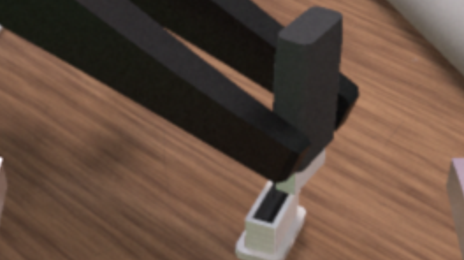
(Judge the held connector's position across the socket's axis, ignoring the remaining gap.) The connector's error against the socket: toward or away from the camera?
Toward

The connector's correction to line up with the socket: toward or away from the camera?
Away

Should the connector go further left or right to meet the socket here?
left

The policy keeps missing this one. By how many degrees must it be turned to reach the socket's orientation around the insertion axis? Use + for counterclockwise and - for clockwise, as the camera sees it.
10°
